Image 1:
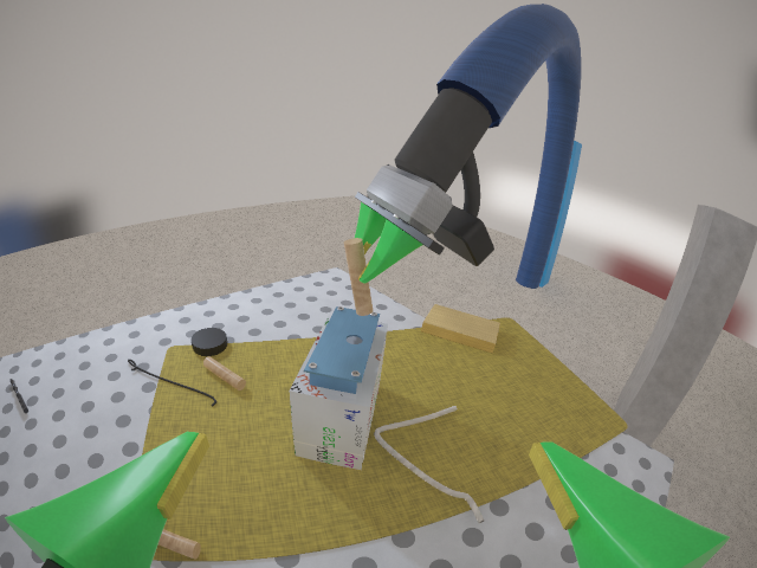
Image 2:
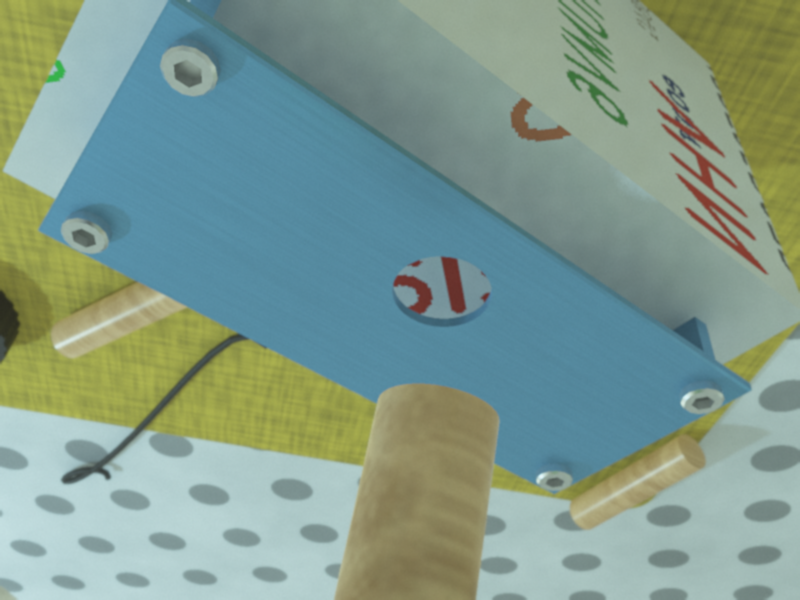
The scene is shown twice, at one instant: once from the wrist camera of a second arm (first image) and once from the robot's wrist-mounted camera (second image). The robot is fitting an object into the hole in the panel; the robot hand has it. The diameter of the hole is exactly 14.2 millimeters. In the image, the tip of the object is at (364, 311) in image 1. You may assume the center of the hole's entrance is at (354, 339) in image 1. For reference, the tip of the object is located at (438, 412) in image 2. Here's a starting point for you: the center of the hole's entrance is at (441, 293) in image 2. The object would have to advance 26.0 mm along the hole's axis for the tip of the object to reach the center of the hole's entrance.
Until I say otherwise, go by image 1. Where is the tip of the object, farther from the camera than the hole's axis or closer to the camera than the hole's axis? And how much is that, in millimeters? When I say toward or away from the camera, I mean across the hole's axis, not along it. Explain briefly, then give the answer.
Image 1: leading end at (364, 311), hole at (354, 339)
Image 2: leading end at (438, 412), hole at (441, 293)
Let g be the gap along the axis, d the offset away from image 1's camera, and s the offset to the right in image 1
s ≈ 6.3 mm
In image 1 it looks 23.2 mm out along the axis: 0.82 g + 0.57 d - 0.01 s = 23.2
In image 2 it looks 0.3 mm across the axis (right is positive): -0.87 d + 0.49 s = 0.3
Solving: g = 26.1 mm, d = 3.2 mm
So: 3.2 mm farther
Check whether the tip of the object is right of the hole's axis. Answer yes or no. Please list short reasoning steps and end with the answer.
Leading end at (364, 311), hole at (354, 339)
Gap along the axis ≈ 26.0 mm
Pushed straight in, it lands at (362, 337)
Its miss has a component of 7.5 px right
Scale that way ≈ 1.19 px/mm
Offset = 7.5 / 1.19 = 6.3 mm
So: Yes
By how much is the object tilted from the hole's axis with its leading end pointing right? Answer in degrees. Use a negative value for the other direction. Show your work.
Leading end at (364, 311)
50 mm back along its center line: (355, 253)
If it were straight, that would be at (370, 253)
The difference has a component of 15.7 px left
At about 1.35 px/mm, that's 15.7 / 1.35 = 11.6 mm
Its tail end leans asin(11.6 / 50) = 13° that way, so its leading end points right
So: 13
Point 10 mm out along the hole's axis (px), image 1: (355, 329)
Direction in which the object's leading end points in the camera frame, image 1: [0.13, 0.90, 0.42]
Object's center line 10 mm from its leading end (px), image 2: (423, 497)
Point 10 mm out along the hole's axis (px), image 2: (439, 346)
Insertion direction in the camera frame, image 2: [0.07, -0.71, 0.70]
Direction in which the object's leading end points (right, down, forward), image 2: [0.19, -0.83, 0.53]
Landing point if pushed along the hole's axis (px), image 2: (445, 256)
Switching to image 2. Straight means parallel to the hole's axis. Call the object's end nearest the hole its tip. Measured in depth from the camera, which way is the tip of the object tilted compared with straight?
Toward the camera
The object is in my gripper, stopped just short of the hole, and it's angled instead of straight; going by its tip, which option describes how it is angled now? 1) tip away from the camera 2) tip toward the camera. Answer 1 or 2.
2
